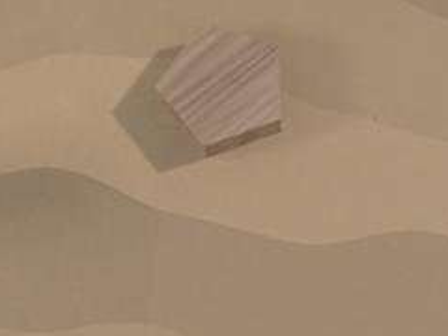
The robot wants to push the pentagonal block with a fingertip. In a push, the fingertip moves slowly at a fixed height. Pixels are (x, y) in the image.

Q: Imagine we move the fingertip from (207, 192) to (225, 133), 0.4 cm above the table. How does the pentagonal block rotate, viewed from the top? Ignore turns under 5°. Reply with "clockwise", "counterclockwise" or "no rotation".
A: no rotation
